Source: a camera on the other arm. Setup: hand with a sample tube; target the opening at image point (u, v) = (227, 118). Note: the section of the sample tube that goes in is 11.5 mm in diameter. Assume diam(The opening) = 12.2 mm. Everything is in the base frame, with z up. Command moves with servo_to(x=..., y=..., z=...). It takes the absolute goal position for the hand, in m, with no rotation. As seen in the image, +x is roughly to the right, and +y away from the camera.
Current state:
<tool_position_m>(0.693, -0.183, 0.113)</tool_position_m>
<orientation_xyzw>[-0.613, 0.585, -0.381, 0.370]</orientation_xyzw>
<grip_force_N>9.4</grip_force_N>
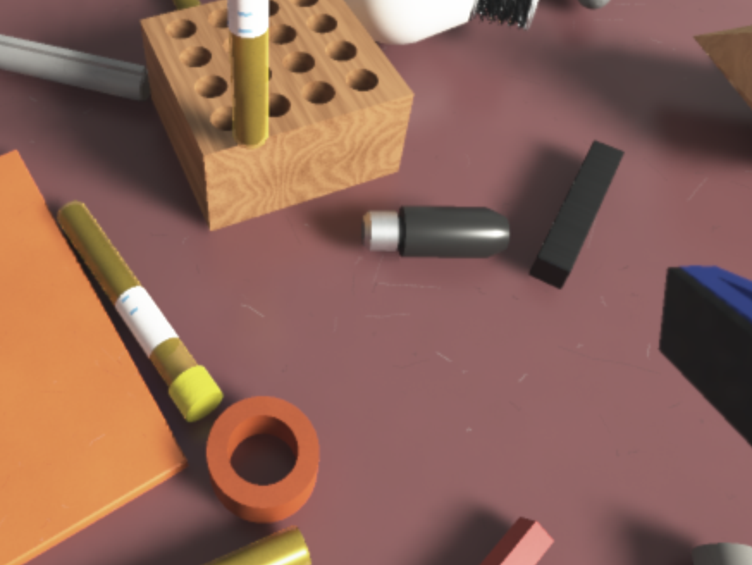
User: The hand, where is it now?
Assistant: (0.693, -0.183, 0.113)
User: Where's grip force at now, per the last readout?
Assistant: 9.4 N
